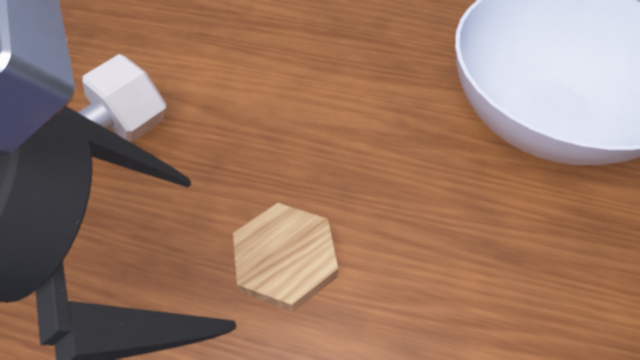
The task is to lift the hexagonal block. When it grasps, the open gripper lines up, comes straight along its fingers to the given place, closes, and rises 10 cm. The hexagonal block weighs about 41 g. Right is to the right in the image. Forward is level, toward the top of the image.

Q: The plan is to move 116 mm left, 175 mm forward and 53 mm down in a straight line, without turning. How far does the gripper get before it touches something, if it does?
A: About 121 mm
